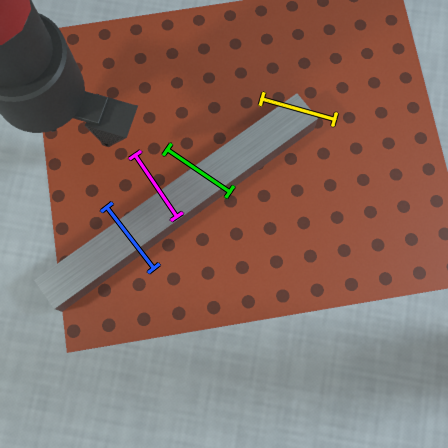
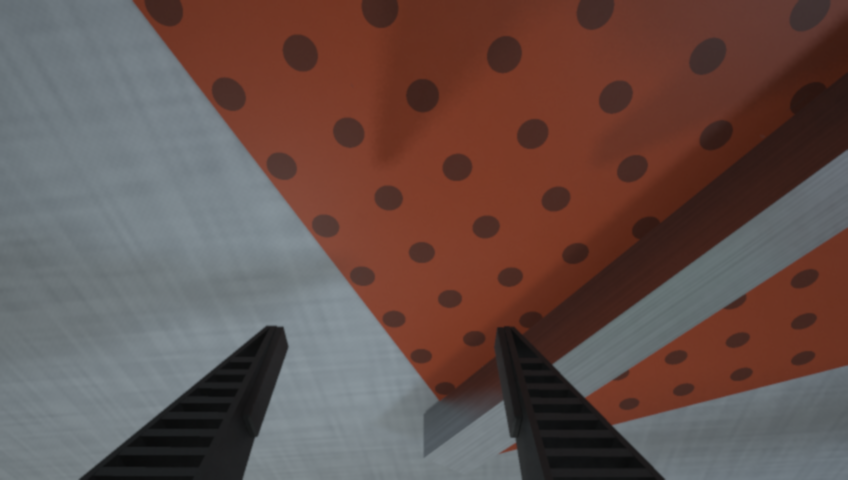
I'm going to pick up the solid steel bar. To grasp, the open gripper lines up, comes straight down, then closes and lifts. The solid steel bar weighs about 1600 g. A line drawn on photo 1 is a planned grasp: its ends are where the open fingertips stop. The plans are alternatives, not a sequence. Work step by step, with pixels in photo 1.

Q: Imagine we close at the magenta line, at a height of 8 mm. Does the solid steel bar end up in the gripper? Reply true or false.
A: Open fingertips: (135, 155) and (176, 216)
Way in: a finger hits the solid steel bar at (180, 210).
Answer: false

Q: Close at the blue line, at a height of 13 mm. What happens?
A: Open fingertips: (106, 207) and (153, 268)
Way in: clear.
The fingers overlap it by 13 mm from their tips.
Width at the pads: 28 mm
Once gripped, the pads press on it head-on.
Weight: about 1600 g
Center of mass: (181, 200), 53 mm horizontally from the middle of where it's gripped
That's more twist than the pads can resist.
Answer: It swings in the fingers, since they grip too far from its center of mass.
